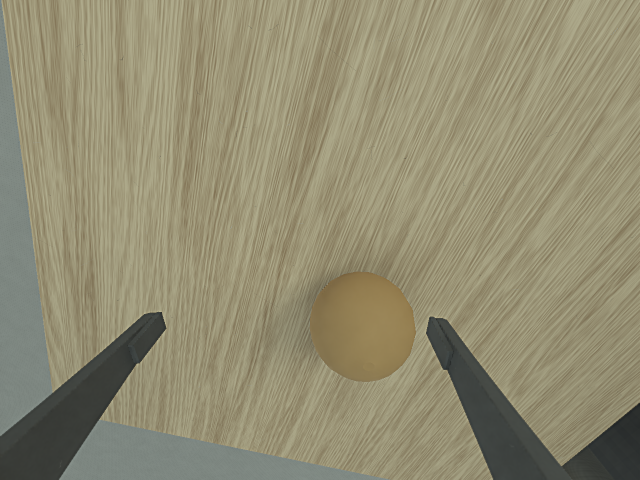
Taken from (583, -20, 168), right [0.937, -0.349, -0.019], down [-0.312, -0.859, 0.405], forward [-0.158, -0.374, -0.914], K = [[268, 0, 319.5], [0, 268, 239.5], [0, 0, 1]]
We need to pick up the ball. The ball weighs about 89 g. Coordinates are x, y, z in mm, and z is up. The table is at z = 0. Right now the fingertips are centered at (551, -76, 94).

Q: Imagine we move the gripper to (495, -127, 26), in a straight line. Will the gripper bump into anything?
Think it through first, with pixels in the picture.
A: Path of the gripper's tip: (295, 322) to (258, 330)
Height above the table: 94 mm to 26 mm
After 52 mm, a finger hits the ball at (366, 334).
Answer: Yes
